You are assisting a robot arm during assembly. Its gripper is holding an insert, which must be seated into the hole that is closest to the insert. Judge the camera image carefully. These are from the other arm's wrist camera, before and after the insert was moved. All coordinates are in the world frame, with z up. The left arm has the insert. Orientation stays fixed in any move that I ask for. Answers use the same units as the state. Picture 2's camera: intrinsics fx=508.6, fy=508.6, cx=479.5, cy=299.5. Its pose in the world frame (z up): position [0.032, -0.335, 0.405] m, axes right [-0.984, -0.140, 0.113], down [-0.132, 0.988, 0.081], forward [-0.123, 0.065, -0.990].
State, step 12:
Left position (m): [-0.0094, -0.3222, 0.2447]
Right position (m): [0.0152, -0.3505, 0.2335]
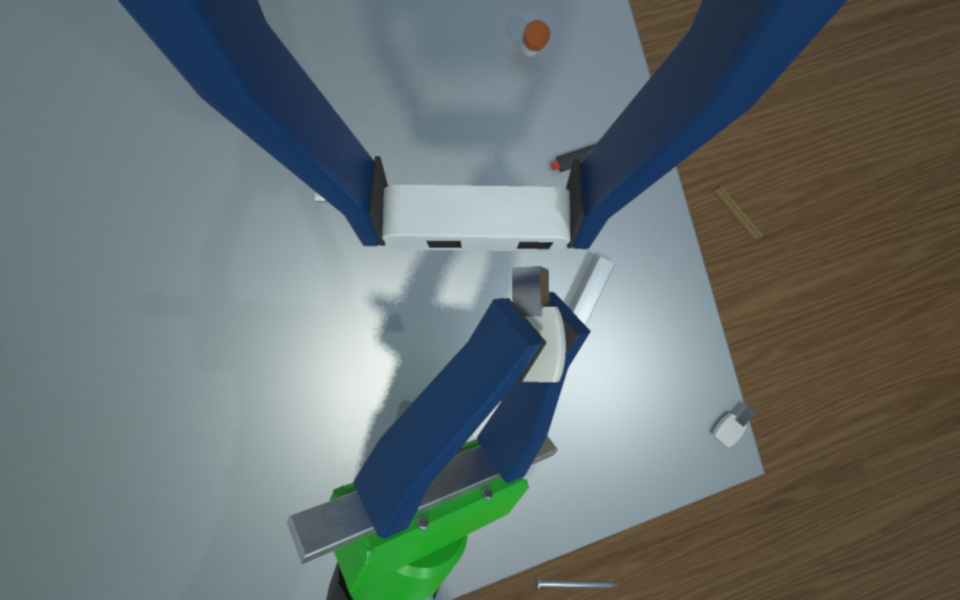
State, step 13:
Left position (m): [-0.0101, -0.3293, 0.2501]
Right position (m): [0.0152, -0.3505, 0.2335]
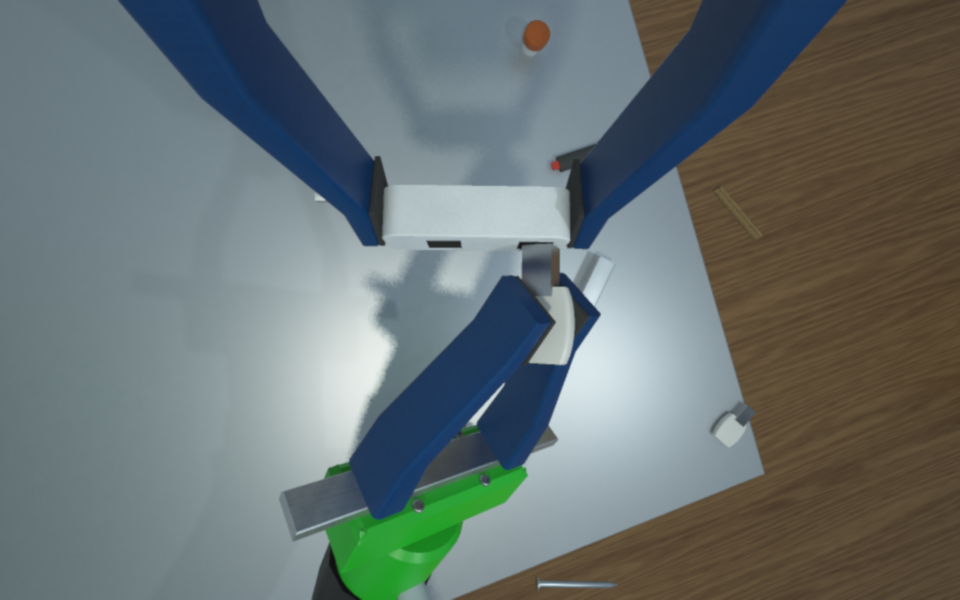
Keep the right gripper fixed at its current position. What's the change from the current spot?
[0.0000, 0.0000, 0.0000]
